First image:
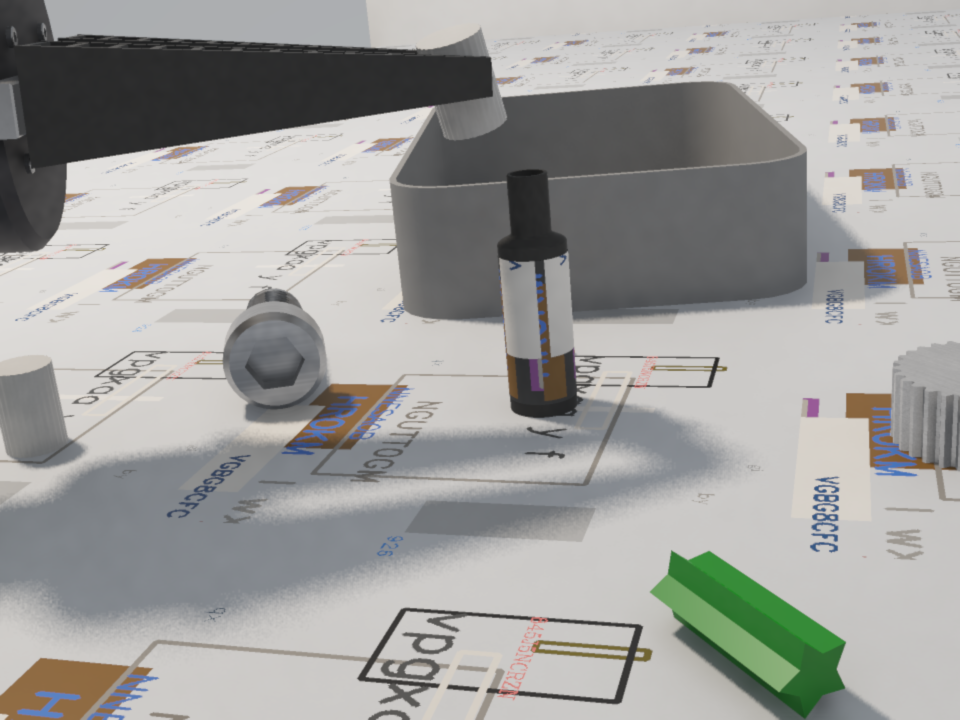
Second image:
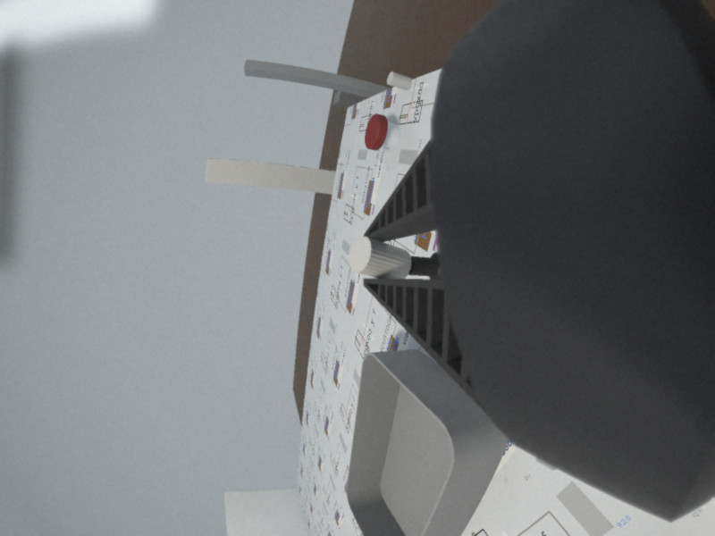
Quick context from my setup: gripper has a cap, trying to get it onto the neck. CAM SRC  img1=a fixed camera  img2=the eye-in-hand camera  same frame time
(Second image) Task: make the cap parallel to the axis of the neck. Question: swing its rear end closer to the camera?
no

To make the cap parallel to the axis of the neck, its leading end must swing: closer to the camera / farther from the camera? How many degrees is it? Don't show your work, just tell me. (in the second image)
closer, 12°

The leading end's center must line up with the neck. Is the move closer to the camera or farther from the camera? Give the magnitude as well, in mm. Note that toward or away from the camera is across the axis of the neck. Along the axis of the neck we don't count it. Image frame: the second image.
farther, 13.0 mm

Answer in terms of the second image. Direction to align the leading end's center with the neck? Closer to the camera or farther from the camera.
farther

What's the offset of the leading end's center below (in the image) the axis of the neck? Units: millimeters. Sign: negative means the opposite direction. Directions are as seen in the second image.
0.5

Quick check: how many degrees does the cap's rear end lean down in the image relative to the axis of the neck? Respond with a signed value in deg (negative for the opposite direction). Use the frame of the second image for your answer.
-9
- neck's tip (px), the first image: [526, 172]
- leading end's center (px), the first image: [475, 126]
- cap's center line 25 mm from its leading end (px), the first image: [448, 37]
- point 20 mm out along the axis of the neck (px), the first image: [521, 99]
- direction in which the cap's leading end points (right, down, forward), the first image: [0.28, 0.83, 0.48]
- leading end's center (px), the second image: [399, 265]
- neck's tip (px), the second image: [409, 265]
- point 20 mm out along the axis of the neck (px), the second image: [378, 263]
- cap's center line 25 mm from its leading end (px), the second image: [360, 254]
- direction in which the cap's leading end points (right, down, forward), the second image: [0.81, 0.20, 0.54]
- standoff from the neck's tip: 14.0 mm
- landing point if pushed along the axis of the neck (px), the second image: [421, 267]
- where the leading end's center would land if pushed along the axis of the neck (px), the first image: [479, 177]
